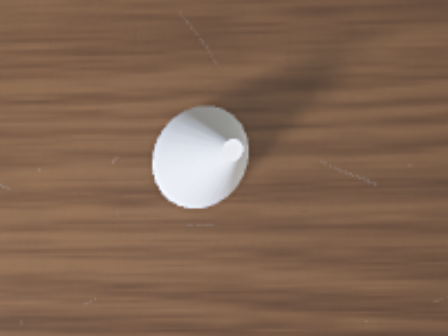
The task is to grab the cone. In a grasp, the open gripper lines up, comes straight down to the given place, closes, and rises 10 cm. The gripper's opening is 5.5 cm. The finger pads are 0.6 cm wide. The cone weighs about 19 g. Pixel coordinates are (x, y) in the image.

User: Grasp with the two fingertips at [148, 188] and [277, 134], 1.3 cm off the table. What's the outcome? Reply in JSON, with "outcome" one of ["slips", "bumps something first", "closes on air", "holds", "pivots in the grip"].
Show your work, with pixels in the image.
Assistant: Way in: clear.
The fingers overlap it by 2.6 cm from their tips.
Width at the pads: 2.9 cm
Once gripped, the pads press on it about 25° from head-on.
Weight: about 19 g
Center of mass: [209, 156], 0.3 cm horizontally from the middle of where it's gripped
The pads can hold that.
Answer: {"outcome": "holds"}
